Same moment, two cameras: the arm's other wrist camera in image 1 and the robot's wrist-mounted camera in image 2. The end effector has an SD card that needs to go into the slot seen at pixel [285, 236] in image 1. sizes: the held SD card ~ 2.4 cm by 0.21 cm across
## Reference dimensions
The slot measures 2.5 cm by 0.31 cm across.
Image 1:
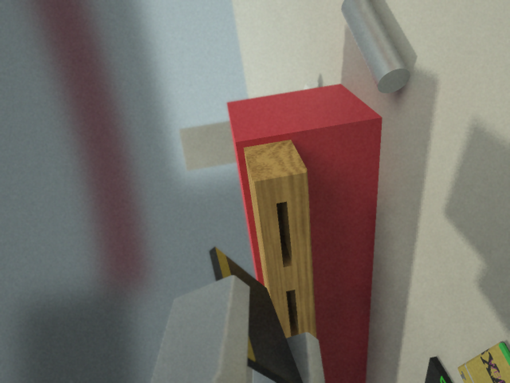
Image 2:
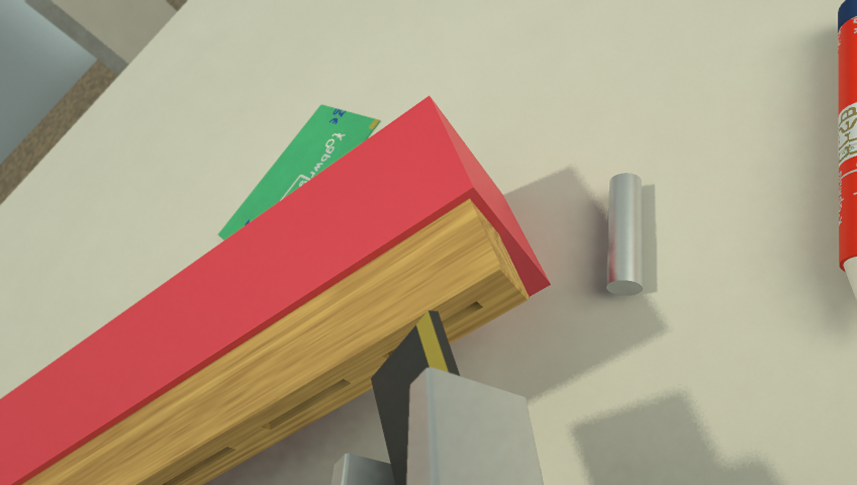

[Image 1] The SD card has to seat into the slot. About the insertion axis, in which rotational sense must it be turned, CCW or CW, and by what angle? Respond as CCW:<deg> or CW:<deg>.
CW:30
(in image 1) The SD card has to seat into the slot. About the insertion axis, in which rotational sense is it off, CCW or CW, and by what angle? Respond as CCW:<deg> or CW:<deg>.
CCW:30
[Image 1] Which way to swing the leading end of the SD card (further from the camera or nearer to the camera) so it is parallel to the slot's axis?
Further
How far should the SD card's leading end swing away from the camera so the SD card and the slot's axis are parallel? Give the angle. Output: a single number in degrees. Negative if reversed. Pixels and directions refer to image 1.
2
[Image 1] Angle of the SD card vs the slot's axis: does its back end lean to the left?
No
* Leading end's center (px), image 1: (239,270)
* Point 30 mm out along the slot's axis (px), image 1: (310,315)
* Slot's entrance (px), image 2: (431,332)
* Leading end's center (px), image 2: (401,346)
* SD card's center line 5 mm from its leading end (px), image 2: (408,370)
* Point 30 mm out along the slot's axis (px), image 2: (472,465)
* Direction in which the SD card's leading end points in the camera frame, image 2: [-0.28, -0.76, 0.59]
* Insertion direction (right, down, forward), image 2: [-0.24, -0.69, 0.68]
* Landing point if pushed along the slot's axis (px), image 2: (391,303)
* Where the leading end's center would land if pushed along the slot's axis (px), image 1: (236,246)
